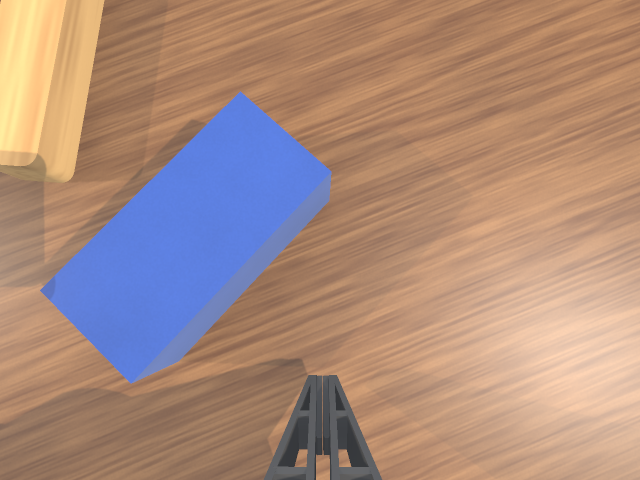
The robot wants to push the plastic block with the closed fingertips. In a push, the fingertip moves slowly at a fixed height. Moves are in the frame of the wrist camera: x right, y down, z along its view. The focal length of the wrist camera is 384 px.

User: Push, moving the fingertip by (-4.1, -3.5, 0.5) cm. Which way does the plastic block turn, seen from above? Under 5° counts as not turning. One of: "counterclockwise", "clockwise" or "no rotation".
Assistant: clockwise

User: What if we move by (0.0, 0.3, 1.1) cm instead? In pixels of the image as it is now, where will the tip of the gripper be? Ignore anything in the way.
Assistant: (322, 381)
